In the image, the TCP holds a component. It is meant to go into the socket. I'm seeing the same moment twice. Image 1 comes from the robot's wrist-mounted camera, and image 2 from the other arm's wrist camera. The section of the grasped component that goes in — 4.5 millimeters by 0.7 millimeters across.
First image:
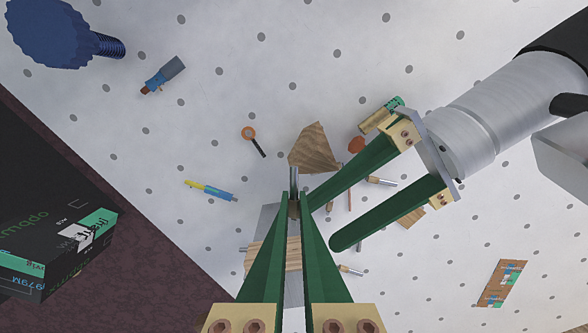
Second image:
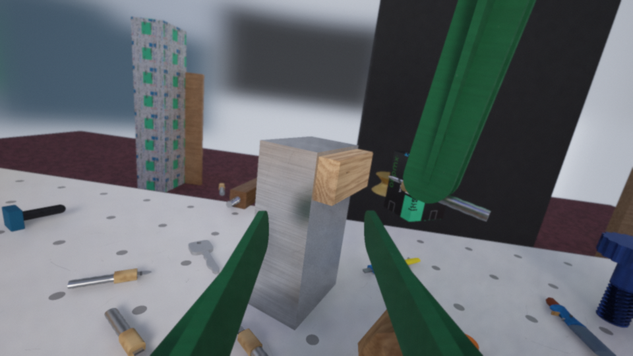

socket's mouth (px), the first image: (295, 249)
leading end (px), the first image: (293, 227)
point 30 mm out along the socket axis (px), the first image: (288, 217)
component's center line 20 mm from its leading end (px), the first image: (293, 202)
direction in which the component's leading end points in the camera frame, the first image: [0.00, 0.97, 0.24]
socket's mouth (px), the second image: (347, 172)
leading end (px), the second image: (388, 176)
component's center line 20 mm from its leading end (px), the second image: (426, 191)
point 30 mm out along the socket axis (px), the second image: (400, 185)
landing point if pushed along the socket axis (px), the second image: (346, 166)
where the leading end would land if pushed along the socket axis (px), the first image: (298, 251)
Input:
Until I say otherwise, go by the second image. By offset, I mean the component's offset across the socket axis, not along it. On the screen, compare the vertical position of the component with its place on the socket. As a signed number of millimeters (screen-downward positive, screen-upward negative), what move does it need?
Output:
+2.8 mm
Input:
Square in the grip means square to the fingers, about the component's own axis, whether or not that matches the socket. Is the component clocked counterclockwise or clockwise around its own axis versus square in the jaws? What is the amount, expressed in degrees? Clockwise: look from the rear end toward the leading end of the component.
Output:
Unclear from this view: probably between 41.0° clockwise and 2.0° counterclockwise. A closer look or another angle would help.
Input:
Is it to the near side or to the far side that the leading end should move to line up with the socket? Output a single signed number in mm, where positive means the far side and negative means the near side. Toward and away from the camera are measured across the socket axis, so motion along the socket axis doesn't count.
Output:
3.8
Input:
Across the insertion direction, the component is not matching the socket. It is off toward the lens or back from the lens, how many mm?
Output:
Toward the lens, 3.8 mm.
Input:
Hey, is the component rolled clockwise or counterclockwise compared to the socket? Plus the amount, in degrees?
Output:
Unclear from this view: somewhere between 38.0° clockwise and 6.0° counterclockwise. I'd look again from closer, or from another side.
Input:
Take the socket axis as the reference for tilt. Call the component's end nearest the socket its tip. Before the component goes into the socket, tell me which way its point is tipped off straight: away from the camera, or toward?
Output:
Away
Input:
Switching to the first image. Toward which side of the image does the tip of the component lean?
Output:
Left
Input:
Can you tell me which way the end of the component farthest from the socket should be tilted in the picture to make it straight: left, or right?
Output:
Left
